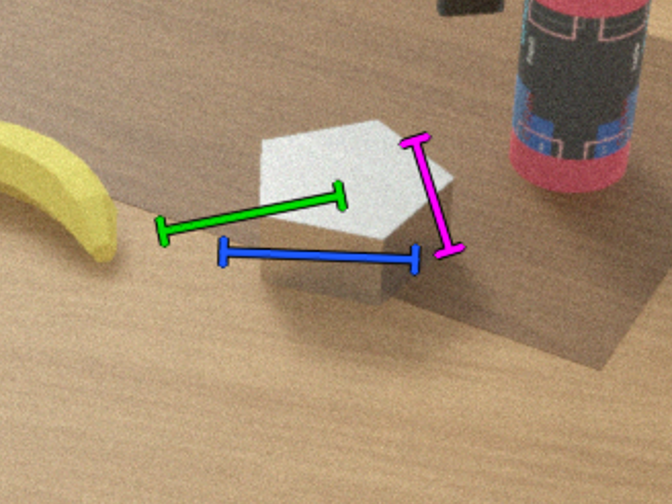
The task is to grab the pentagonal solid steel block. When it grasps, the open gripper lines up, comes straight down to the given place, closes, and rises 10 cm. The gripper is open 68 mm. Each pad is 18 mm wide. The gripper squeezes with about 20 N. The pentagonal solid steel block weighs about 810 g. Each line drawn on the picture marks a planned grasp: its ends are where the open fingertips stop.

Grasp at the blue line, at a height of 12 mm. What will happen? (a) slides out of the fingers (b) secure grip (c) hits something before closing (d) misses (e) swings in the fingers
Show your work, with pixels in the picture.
Open fingertips: (223, 251) and (415, 259)
Way in: a finger hits the pentagonal solid steel block at (420, 202).
Answer: c
